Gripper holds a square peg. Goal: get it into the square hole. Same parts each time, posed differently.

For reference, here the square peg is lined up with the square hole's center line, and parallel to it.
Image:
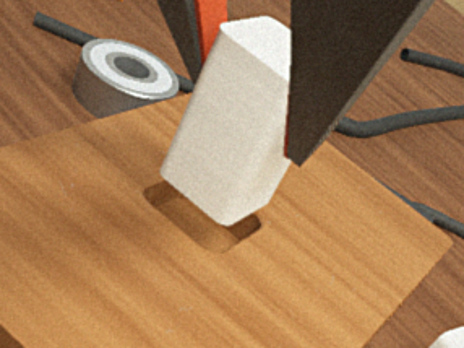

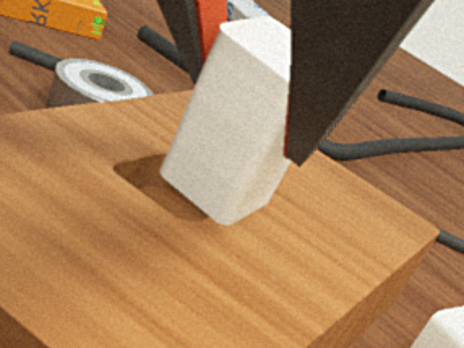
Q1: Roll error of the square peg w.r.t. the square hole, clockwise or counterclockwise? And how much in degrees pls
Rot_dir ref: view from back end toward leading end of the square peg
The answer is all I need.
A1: Counterclockwise, 1°
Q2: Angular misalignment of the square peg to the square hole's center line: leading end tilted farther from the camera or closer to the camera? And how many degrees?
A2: Farther, 7°
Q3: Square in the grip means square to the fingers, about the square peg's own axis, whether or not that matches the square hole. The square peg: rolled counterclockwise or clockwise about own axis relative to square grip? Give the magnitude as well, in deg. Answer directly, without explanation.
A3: 0°
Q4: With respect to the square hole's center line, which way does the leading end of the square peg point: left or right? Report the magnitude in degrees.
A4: Left, 3°

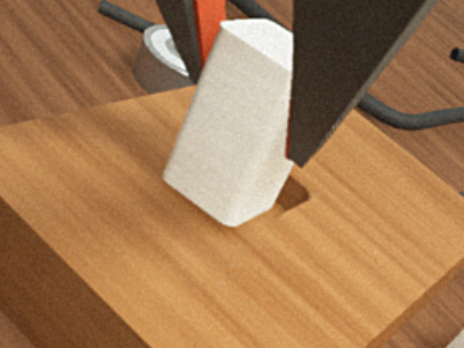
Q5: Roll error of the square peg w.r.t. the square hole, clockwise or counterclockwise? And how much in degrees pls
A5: Counterclockwise, 4°
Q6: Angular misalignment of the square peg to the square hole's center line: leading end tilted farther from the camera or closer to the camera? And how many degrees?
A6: Closer, 6°
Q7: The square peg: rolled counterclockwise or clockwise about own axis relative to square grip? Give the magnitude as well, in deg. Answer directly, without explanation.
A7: 0°
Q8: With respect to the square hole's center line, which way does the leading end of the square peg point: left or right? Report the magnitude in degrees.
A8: Right, 2°

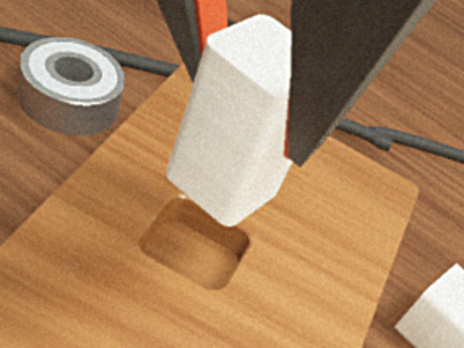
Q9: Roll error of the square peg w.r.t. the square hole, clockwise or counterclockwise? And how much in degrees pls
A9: Clockwise, 15°
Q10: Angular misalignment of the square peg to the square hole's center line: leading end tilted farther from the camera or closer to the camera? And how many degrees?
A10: 0°
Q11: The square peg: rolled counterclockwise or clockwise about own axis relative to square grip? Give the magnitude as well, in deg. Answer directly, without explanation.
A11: 0°
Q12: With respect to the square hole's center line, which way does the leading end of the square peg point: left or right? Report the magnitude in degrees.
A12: 0°

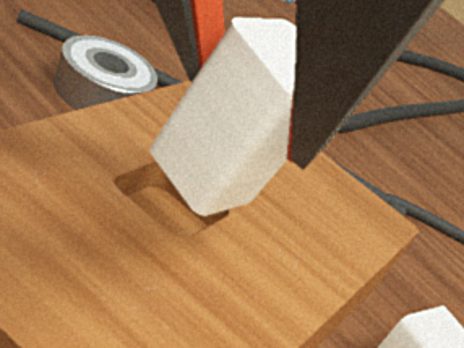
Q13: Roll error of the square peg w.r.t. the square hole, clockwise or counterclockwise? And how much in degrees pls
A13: Clockwise, 8°
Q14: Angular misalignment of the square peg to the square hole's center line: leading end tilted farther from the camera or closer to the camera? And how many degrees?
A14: Farther, 4°
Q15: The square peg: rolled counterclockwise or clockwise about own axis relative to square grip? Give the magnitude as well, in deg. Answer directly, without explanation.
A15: Clockwise, 8°
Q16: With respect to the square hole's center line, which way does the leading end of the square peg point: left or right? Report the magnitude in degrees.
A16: Left, 9°

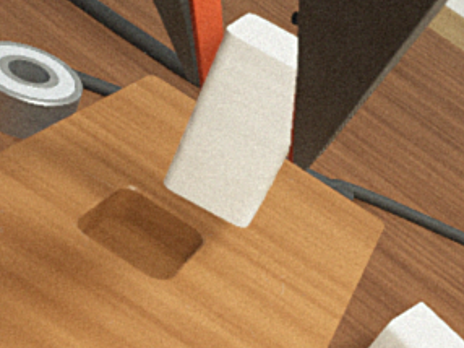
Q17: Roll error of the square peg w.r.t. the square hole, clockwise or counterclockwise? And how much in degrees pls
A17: Counterclockwise, 6°
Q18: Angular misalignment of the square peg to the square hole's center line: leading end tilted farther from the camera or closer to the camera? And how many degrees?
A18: Closer, 4°
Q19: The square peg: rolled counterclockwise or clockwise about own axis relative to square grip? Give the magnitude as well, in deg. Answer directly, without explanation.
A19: Counterclockwise, 17°

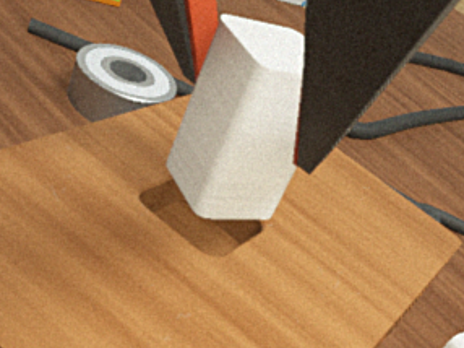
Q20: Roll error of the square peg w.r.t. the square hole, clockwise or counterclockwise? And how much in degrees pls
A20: Clockwise, 28°
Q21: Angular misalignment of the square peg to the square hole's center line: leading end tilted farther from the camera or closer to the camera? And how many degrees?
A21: Closer, 1°
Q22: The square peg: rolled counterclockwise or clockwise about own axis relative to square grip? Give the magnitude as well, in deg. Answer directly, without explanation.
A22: Clockwise, 28°
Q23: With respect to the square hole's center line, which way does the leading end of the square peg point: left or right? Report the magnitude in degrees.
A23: Right, 1°
